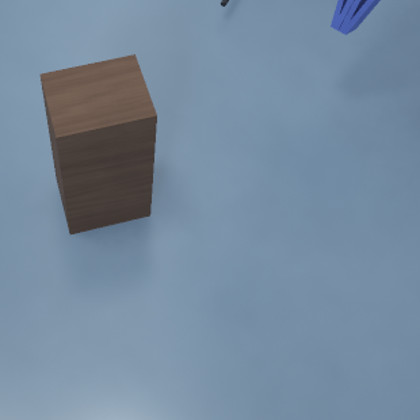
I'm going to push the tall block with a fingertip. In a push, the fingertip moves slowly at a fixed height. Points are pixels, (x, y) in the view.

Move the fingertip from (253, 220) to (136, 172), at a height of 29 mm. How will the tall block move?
It slides along with almost no turn.
